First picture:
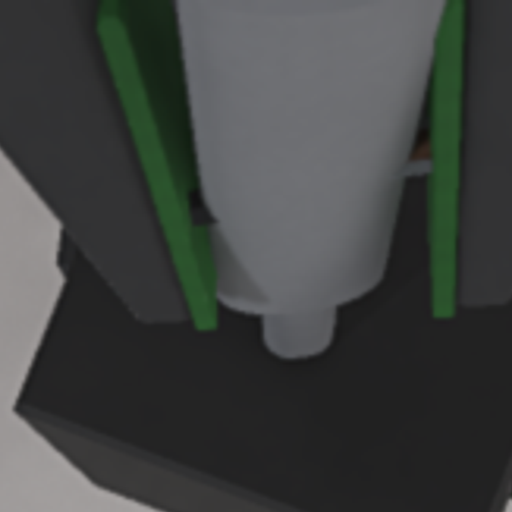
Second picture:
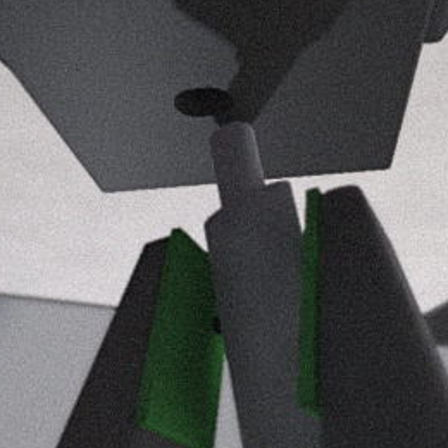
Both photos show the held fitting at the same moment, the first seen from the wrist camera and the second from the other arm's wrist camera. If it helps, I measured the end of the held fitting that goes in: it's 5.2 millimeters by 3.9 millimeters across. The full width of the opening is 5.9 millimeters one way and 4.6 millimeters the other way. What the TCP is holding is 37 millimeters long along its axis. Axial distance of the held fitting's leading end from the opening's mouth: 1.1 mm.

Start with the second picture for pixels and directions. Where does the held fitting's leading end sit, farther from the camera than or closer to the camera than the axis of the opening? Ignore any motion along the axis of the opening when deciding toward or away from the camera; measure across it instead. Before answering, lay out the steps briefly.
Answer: The second picture: tip at (230, 135), opening at (203, 102)
The first picture: tip at (297, 332), opening at (294, 276)
Let g be the gap along the axis, d the offset away from the second picture's camera, and s the offset to the right in the second picture
s ≈ 2.8 mm
In the second picture it looks 3.3 mm out along the axis: 0.8 g + 0.6 d - 0.02 s = 3.3
In the first picture it looks -3.7 mm out along the axis: 0.46 g - 0.64 d - 0.61 s = -3.7
Solving: g = 1.2 mm, d = 4.0 mm
So: farther

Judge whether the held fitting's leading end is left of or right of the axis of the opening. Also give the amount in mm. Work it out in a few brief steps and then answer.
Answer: Tip at (230, 135), opening at (203, 102)
Gap along the axis ≈ 1.1 mm
Pushed straight in, it lands at (230, 126)
Its miss has a component of 26.7 px right
Scale that way ≈ 9.63 px/mm
Offset = 26.7 / 9.63 = 2.8 mm
So: right, 2.8 mm

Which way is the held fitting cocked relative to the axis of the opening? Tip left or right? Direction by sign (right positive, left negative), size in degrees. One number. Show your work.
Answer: Tip at (230, 135)
30 mm back along its center line: (287, 414)
If it were straight, that would be at (240, 421)
The difference has a component of 47.2 px right
At about 11.07 px/mm, that's 47.2 / 11.07 = 4.3 mm
Its tail end leans asin(4.3 / 30) = 8° that way, so its tip points left
So: -8

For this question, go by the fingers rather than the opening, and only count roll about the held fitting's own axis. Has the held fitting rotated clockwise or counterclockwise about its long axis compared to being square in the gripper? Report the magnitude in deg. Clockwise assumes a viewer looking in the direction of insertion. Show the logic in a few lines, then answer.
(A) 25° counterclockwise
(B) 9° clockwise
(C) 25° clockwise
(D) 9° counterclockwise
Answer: Across its tip, its midline runs from (213, 147) to (248, 123)
Square in the fingers, that would run from (211, 145) to (251, 125)
So it's rolled about 9° counterclockwise
So: D

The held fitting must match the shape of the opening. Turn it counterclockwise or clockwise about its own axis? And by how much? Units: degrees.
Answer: clockwise, 33°
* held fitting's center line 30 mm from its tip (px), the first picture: (311, 68)
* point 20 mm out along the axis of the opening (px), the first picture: (250, 99)
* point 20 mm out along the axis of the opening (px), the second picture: (206, 291)
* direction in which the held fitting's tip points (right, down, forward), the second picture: [-0.19, -0.93, 0.33]
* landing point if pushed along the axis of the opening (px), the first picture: (299, 338)

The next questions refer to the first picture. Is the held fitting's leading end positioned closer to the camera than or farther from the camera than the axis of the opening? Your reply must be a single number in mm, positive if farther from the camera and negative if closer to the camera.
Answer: -4.8

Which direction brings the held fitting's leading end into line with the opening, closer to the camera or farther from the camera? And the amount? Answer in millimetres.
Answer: farther, 4.8 mm

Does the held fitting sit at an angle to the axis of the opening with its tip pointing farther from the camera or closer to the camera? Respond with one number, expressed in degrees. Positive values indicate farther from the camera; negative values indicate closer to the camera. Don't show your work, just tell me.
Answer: 4
